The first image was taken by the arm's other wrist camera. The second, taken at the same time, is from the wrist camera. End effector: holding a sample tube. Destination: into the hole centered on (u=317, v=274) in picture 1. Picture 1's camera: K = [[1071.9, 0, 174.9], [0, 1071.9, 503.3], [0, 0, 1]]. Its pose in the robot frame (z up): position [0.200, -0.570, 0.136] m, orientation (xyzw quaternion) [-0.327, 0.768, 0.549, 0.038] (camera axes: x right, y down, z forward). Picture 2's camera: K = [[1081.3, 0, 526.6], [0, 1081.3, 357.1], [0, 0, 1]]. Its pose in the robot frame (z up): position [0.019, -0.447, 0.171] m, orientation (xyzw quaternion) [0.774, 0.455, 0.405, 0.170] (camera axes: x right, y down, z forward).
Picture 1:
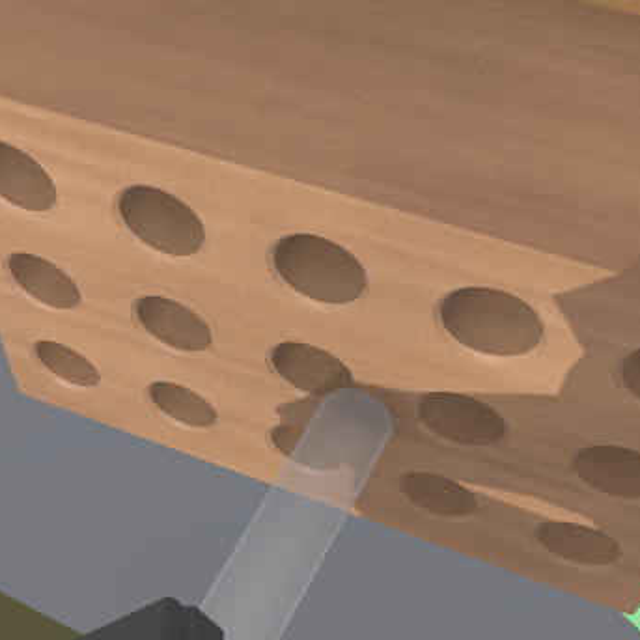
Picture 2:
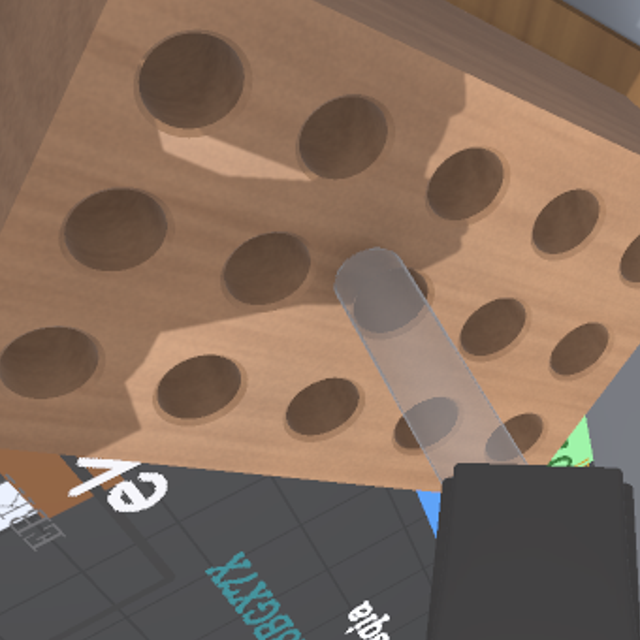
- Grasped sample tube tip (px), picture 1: (359, 412)
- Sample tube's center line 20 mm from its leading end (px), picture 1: (303, 510)
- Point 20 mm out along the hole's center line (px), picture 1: (258, 391)
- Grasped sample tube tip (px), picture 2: (366, 273)
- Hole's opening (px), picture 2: (325, 410)
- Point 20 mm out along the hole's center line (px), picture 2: (370, 493)
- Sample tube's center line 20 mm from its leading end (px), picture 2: (420, 364)
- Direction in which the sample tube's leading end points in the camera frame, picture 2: [-0.47, -0.71, 0.53]
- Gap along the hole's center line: 1 mm
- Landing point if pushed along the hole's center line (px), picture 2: (364, 270)
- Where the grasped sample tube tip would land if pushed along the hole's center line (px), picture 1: (361, 408)

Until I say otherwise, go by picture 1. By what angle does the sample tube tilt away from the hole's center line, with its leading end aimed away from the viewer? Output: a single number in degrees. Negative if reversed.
4.2

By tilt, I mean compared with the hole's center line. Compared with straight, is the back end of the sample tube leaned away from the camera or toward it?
Toward the camera

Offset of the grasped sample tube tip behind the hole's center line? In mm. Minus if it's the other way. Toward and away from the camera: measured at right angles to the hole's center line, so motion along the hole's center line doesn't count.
26

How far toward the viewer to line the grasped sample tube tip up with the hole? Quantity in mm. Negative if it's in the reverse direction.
26

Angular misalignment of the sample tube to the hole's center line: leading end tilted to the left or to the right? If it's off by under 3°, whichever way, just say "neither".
Right

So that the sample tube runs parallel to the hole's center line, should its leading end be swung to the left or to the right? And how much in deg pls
4.8° left
